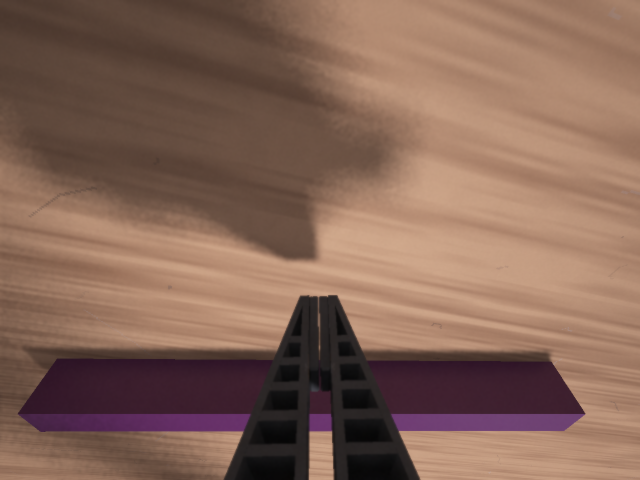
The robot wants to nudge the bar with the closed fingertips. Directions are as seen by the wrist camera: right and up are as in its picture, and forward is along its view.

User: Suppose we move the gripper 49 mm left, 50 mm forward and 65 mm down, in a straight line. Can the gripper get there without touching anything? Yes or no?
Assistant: No

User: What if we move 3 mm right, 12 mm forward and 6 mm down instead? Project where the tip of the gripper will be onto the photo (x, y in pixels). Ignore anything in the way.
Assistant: (328, 317)

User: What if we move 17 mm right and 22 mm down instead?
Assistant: (378, 383)
